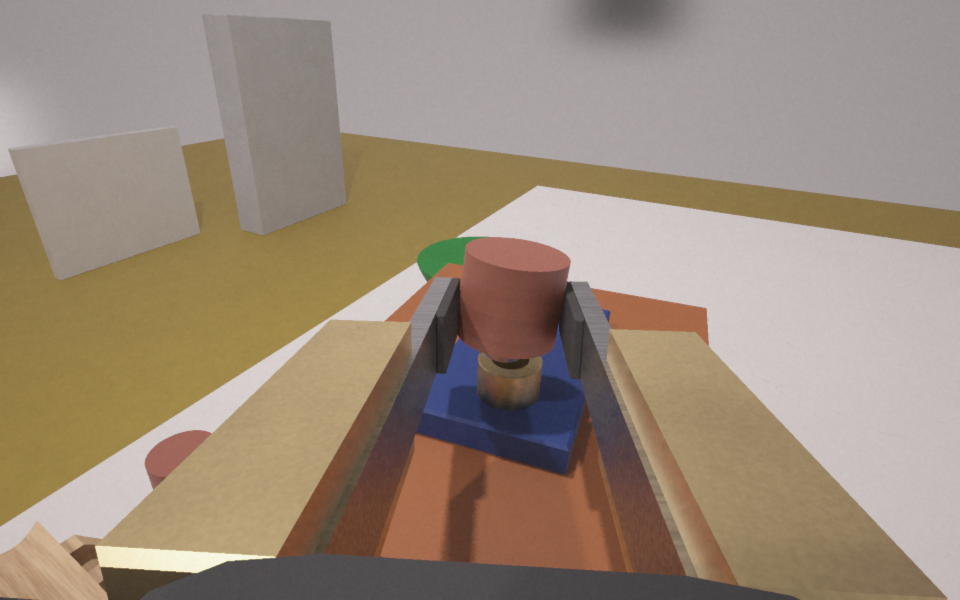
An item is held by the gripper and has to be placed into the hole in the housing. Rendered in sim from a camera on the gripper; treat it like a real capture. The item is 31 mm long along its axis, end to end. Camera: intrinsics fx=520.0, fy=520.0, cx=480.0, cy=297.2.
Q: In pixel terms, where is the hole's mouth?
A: [510, 358]
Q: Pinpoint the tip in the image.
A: [502, 353]
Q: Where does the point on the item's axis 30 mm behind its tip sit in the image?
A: [517, 254]
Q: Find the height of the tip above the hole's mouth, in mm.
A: 4.7 mm
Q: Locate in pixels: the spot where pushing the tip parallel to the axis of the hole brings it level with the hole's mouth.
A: [501, 367]
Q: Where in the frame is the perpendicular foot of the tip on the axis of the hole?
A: [511, 345]
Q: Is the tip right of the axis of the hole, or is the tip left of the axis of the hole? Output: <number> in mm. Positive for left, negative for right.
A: 2.4
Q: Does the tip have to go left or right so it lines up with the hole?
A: right
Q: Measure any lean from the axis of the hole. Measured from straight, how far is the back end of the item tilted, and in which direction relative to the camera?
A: 5°, away from the camera
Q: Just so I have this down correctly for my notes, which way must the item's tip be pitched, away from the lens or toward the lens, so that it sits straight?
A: Away
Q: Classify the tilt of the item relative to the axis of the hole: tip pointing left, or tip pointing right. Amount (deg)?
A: left, 5°
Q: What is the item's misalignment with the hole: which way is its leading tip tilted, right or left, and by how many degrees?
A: Left, 5 degrees
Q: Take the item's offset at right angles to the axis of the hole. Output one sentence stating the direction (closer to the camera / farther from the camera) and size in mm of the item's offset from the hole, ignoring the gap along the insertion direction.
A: The item is 4.8 mm closer to the camera.
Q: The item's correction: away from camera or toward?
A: Away from the camera.
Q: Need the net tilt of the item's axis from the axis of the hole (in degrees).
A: 7°
